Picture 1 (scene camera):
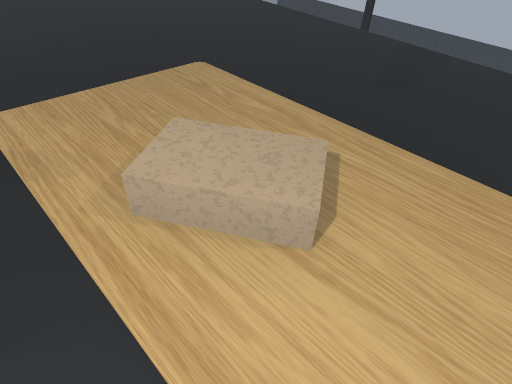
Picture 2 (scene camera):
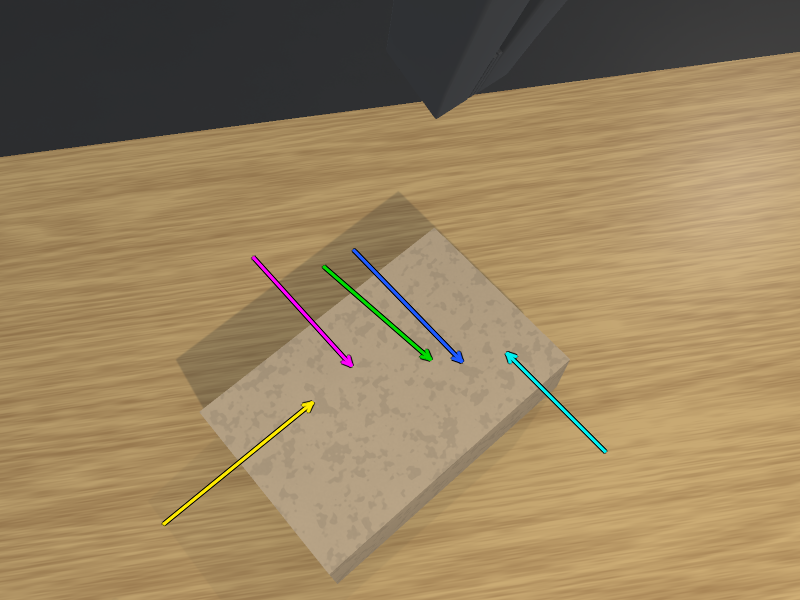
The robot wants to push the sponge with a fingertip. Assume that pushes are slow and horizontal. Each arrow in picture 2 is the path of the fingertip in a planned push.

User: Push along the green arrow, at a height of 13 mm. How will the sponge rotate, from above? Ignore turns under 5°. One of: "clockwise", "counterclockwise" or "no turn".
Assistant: clockwise
